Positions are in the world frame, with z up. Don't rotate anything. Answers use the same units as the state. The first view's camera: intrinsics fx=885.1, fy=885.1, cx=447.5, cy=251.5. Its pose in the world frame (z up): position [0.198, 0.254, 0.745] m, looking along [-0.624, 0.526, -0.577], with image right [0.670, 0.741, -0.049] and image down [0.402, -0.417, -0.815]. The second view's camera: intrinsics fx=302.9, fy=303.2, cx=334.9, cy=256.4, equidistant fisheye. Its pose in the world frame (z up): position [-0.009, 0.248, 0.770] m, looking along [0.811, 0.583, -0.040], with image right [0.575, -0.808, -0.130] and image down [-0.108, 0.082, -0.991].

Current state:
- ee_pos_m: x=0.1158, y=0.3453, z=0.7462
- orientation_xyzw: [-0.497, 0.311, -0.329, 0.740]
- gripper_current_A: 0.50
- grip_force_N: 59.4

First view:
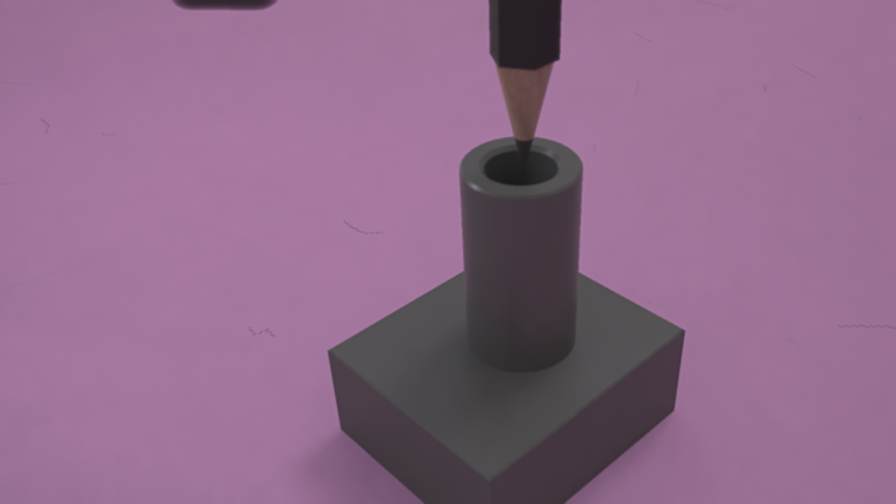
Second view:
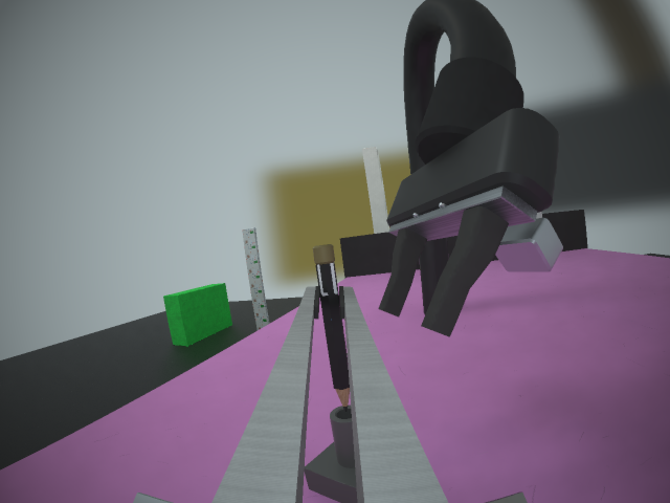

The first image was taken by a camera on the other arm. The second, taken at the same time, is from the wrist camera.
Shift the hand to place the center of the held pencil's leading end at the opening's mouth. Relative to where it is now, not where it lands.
x=-0.0004, y=-0.0003, z=-0.0008
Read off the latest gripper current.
0.50 A
